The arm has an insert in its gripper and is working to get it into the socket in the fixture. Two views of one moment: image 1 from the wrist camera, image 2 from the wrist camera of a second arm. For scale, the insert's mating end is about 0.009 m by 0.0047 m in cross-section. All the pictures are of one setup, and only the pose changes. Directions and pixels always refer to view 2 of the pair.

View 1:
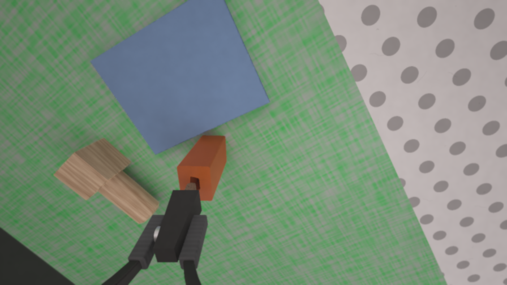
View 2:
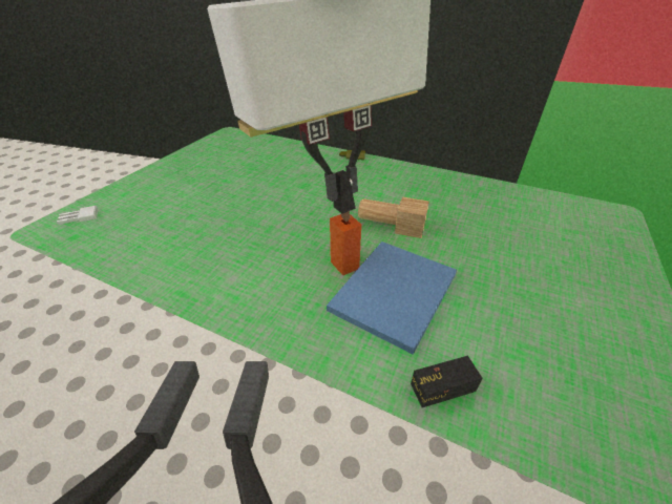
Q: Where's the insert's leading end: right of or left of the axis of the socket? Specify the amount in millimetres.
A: 0.1 mm right
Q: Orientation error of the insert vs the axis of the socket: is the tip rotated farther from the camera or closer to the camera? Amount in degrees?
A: 2 deg closer
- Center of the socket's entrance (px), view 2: [345, 221]

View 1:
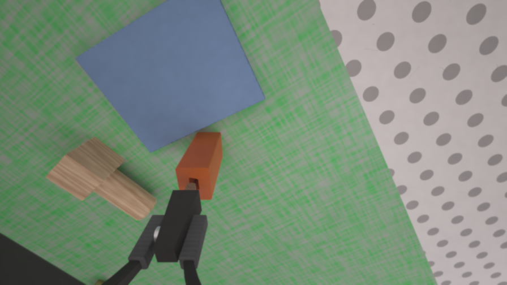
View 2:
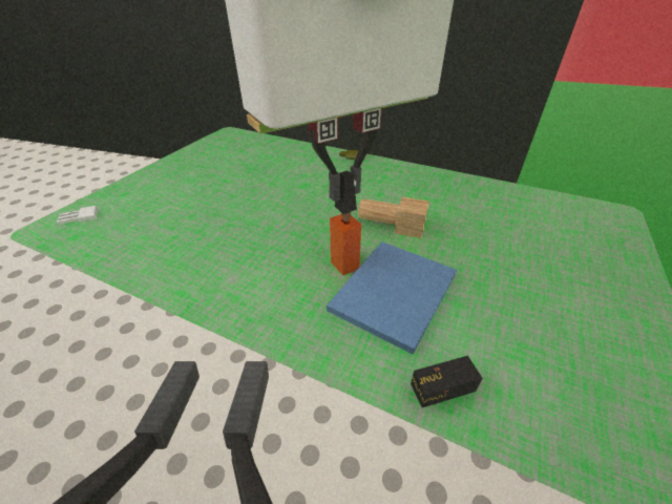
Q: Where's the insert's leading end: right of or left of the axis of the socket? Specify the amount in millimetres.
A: 0.0 mm
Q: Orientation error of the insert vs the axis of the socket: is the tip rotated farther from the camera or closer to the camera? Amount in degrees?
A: 0 deg
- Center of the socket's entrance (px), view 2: [345, 221]

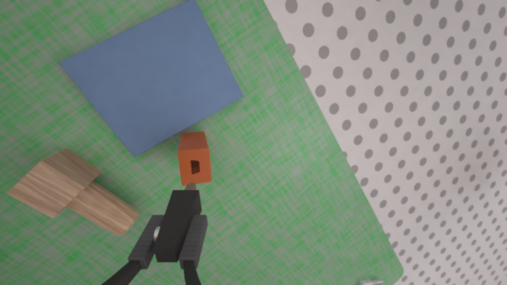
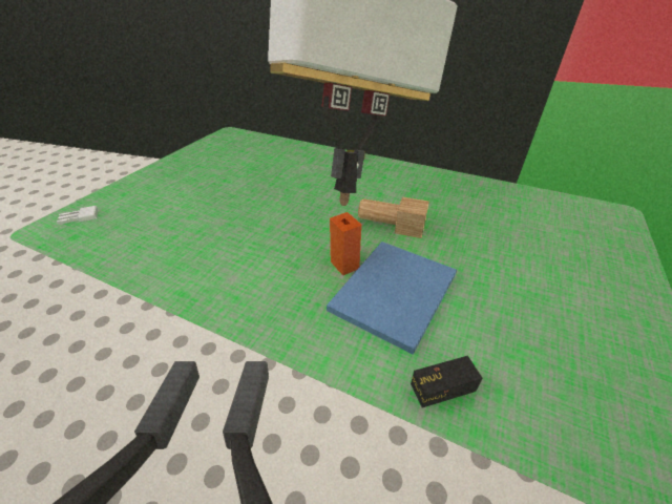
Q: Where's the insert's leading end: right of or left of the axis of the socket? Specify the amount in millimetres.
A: 2.2 mm left
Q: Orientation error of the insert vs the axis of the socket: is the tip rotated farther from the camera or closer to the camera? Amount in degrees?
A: 18 deg closer
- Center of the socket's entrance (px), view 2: [345, 221]
